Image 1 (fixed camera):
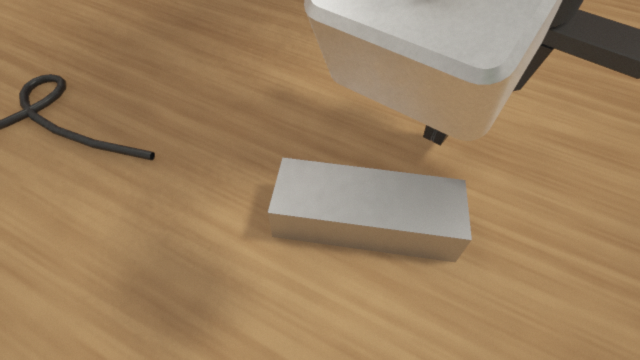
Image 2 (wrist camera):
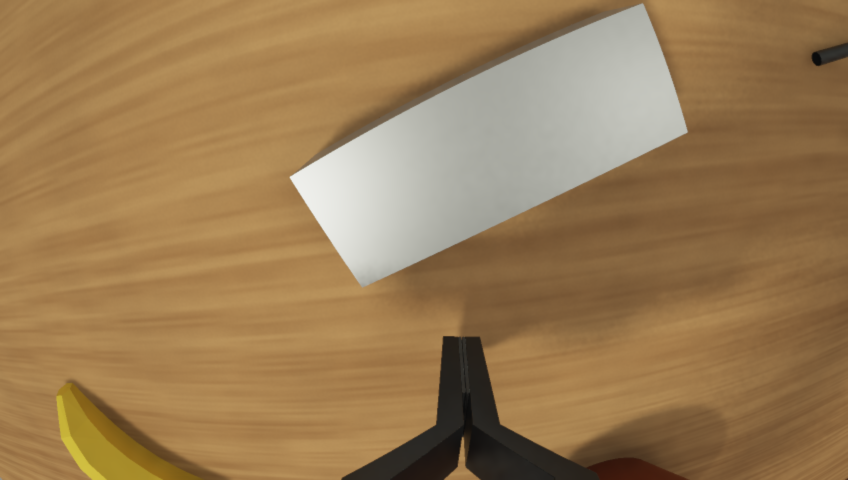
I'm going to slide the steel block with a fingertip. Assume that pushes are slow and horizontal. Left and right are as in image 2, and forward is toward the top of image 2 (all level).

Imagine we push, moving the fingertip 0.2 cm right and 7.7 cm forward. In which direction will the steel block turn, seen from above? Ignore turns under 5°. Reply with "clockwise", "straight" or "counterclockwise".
clockwise
